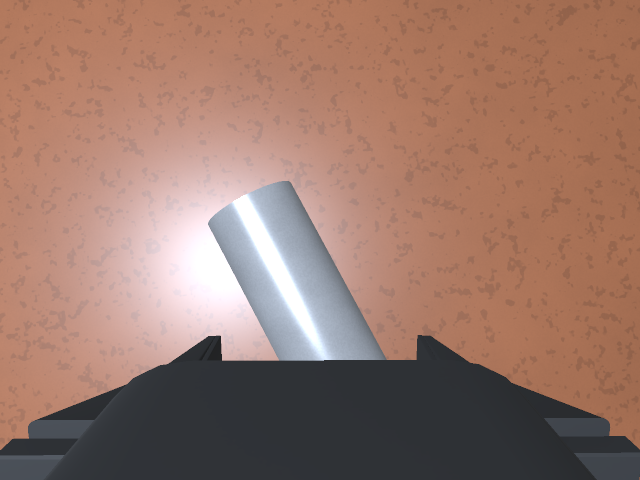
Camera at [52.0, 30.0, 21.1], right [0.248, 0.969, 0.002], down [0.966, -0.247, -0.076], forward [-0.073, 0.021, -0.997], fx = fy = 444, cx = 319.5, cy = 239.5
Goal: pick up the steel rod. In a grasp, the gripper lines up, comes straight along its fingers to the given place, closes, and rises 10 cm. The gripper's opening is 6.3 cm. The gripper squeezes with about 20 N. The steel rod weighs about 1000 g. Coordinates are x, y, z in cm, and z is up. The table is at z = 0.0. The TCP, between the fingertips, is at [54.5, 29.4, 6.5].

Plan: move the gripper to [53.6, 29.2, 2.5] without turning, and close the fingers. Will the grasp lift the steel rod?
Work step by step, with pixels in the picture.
Open fingertips: [234, 317] and [385, 317]
Their height above the table: 2.5 cm
Way in: clear.
The fingers overlap it by 1.7 cm from their tips.
They meet a corner or a slope.
That's too steep for friction to hold.
Answer: No.

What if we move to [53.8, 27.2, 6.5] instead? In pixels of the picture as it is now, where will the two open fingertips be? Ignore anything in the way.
[152, 349] and [346, 349]

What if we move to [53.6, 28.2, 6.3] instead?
[182, 336] and [374, 336]
